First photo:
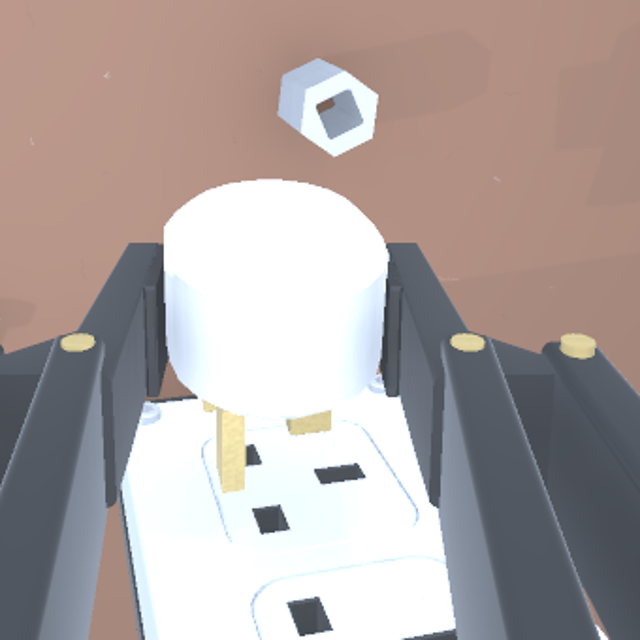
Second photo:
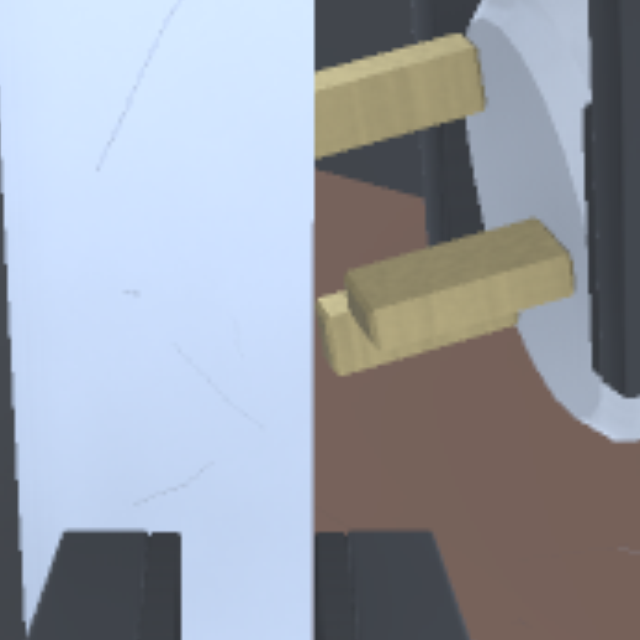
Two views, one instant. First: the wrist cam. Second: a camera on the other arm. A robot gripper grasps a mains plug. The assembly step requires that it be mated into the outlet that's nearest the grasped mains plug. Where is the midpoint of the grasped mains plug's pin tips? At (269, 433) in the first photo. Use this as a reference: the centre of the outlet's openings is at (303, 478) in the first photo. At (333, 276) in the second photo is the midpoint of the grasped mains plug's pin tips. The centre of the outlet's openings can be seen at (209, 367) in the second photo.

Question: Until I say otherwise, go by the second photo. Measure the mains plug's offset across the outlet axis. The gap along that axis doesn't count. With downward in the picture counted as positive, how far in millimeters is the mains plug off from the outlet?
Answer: -6.5 mm
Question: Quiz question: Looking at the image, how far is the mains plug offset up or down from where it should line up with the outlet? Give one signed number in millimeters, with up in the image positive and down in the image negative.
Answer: +6.5 mm
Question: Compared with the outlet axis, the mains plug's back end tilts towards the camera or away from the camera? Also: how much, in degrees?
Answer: Towards, 3°
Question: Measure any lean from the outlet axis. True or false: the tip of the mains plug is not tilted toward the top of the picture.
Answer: True
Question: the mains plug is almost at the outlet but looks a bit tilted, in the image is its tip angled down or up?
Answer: its tip is angled down.
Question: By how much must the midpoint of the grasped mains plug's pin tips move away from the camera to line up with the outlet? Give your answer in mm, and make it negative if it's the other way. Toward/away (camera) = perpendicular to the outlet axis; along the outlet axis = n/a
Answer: -5.3
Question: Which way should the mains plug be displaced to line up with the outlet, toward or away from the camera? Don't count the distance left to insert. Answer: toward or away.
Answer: toward
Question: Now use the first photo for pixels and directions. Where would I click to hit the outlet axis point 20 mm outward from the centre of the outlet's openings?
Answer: (304, 386)
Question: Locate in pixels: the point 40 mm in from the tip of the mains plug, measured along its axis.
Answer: (273, 249)
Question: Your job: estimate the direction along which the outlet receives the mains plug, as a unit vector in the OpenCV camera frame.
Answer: [0.00, 0.98, 0.22]
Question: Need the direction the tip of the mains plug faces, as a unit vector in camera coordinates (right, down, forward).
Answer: [-0.02, 0.92, 0.38]
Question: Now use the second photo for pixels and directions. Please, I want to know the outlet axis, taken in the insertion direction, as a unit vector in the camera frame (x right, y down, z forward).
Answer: [-0.97, 0.11, -0.21]
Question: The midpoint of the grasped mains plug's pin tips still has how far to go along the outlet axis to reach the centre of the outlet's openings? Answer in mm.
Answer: 12.9 mm
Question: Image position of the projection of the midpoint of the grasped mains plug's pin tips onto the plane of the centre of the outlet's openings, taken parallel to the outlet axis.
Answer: (189, 293)
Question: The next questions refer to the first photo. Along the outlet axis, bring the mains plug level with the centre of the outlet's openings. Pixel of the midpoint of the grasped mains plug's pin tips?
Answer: (269, 493)
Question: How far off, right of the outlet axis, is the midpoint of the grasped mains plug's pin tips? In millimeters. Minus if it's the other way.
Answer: -6.6
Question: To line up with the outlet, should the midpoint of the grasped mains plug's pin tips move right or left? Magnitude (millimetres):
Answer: Right, 6.6 mm
